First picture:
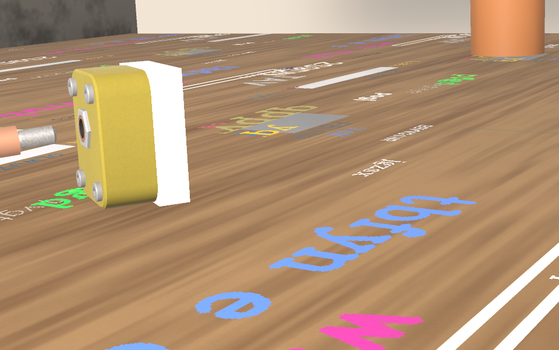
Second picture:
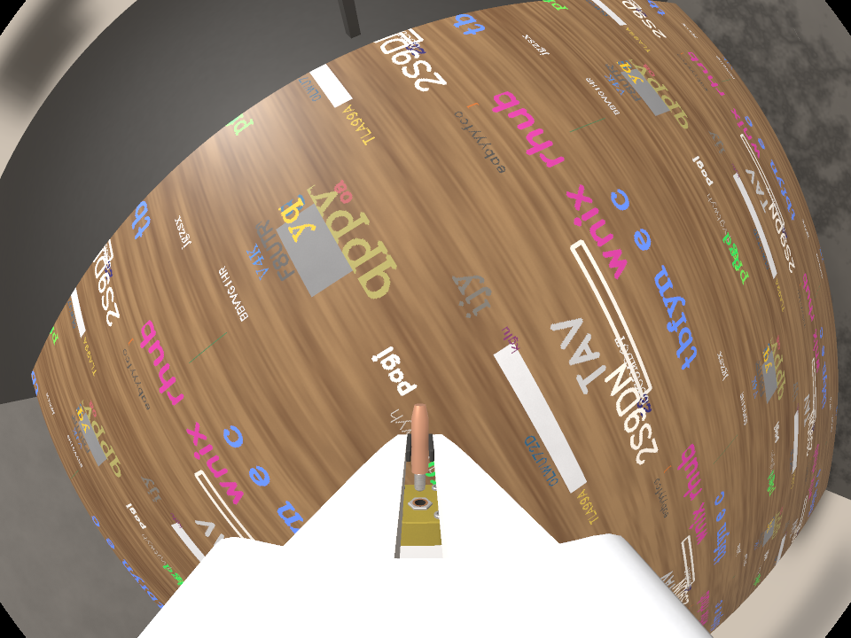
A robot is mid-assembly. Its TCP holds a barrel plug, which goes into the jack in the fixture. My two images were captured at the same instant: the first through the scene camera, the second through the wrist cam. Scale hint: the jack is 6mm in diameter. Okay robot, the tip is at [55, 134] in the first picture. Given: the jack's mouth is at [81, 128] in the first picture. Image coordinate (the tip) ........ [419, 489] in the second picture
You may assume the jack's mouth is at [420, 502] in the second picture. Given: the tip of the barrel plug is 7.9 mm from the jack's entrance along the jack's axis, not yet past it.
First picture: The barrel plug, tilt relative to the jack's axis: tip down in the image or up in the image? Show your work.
Tip at [55, 134]
10 mm back along its center line: [20, 139]
If it were straight, that would be at [20, 138]
The difference has a component of 1.6 px down in the image
At about 3.46 px/mm, that's 1.6 / 3.46 = 0.5 mm
Its rear end leans asin(0.5 / 10) = 3° that way, so its tip points up in the image
=> Up
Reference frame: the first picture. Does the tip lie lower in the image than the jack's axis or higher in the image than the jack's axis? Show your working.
Tip at [55, 134], jack at [81, 128]
Gap along the axis ≈ 7.9 mm
Pushed straight in, it lands at [82, 131]
Its miss has a component of 2.6 px down in the image
Scale that way ≈ 3.37 px/mm
Offset = 2.6 / 3.37 = 0.8 mm
=> Lower
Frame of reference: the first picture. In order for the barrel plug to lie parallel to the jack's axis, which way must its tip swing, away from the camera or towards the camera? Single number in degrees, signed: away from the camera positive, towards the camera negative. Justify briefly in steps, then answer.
If it were straight, the barrel plug would be seen about 80° from end-on
It's seen about 80° from end-on
Its rear end leans 80 - 80 = 0°
=> 0
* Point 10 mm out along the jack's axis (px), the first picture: [47, 132]
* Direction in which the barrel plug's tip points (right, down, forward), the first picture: [0.91, -0.17, 0.39]
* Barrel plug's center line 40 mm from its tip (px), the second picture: [420, 418]
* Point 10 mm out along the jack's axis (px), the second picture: [420, 487]
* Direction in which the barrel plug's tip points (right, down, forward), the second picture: [-0.01, 1.00, -0.05]
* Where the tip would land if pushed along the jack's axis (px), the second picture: [420, 501]
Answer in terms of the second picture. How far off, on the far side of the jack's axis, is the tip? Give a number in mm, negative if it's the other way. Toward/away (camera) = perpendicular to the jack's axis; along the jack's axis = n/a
0.8
